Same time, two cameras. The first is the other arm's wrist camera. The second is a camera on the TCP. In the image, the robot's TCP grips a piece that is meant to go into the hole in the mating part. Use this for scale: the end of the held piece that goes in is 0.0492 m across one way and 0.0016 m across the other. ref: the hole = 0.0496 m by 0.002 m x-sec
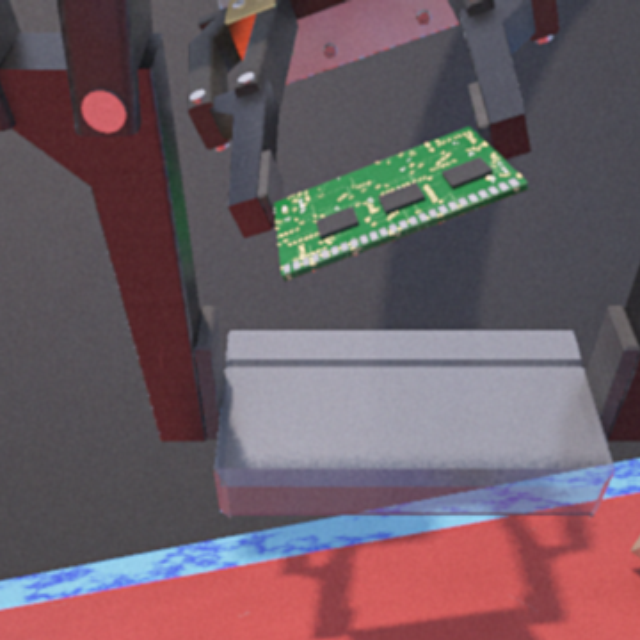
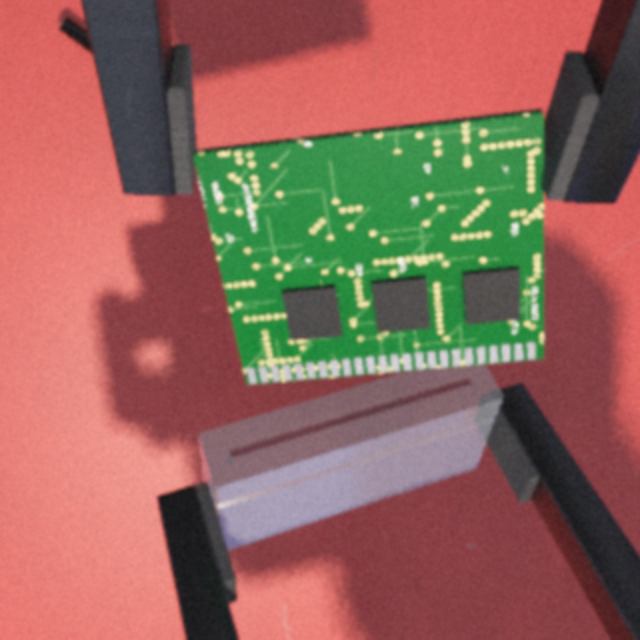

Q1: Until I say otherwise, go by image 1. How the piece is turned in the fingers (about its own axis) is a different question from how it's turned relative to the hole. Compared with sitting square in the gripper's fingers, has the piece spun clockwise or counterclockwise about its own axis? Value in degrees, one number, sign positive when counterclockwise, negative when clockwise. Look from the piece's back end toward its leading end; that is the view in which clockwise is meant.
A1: -1
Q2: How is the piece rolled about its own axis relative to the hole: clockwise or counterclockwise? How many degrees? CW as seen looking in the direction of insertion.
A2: clockwise, 19°
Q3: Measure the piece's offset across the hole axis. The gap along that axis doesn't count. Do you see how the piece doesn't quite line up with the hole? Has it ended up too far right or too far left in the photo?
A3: It's ended up too far right.
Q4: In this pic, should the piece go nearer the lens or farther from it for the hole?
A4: Farther
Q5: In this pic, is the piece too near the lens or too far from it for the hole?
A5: Too near
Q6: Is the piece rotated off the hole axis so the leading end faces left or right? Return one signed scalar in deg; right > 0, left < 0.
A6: 7
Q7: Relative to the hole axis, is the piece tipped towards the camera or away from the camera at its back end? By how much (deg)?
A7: away, 16°
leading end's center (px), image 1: (403, 233)
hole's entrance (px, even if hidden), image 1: (399, 354)
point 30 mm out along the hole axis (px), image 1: (389, 250)
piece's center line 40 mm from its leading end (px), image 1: (374, 175)
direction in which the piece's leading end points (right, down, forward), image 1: [0.08, 0.54, -0.84]
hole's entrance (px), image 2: (353, 415)
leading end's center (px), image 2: (392, 369)
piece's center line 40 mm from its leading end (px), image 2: (368, 169)
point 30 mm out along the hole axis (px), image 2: (367, 326)
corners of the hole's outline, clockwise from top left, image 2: (229, 448), (466, 375), (471, 384), (232, 457)
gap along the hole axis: 26 mm
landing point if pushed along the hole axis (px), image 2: (377, 443)
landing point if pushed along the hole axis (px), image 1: (413, 325)
